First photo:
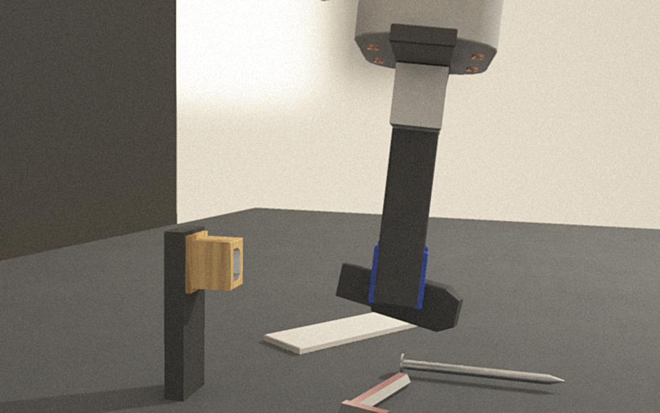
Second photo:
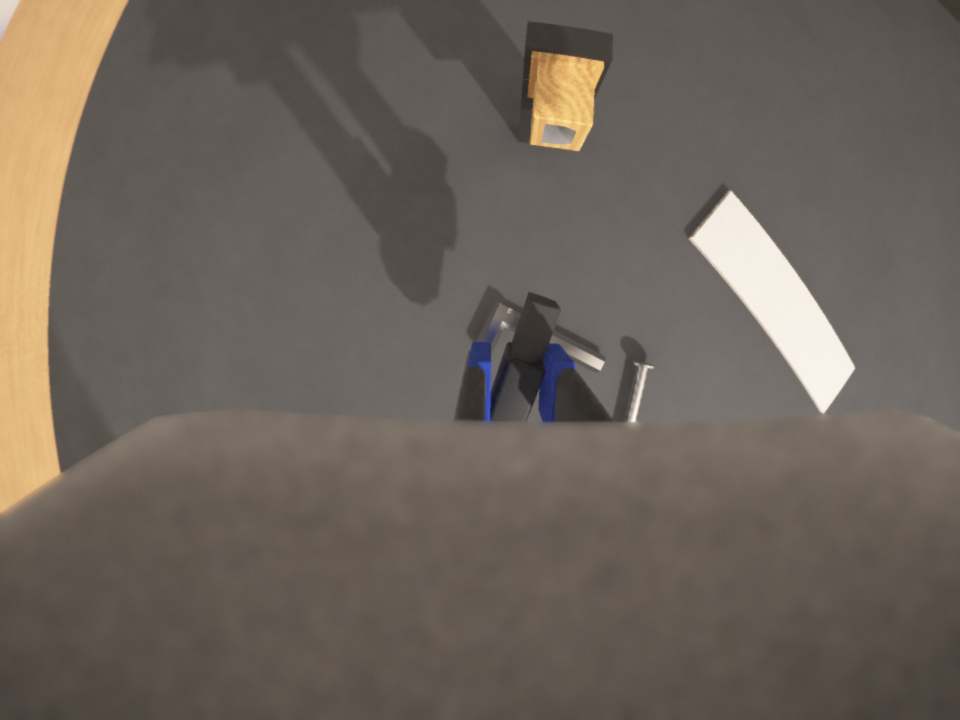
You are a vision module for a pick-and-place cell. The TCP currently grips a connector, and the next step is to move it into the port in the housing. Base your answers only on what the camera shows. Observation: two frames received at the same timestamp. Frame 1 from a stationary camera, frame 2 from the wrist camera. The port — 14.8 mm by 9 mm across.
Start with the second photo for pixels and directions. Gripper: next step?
Tilt the connector's rear end 12 degrees right and 9 degrees towards the camera, pivoting on its tip. Turn it 3 degrees counterclockwise, as seen from its rear end. Shift the connector 0.7 mm left and 3.9 mm towards the camera. Then push it straight in.
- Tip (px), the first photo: x=342, y=278
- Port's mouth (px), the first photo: x=236, y=263
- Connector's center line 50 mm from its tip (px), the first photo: x=452, y=311
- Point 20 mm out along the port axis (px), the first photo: x=279, y=266
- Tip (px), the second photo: x=544, y=300
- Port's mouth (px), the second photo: x=558, y=135
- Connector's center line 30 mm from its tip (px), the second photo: x=512, y=392
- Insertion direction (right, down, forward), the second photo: [0.11, -0.98, -0.16]
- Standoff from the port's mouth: 48.5 mm
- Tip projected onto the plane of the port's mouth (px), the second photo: x=560, y=140
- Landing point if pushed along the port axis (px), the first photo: x=237, y=271
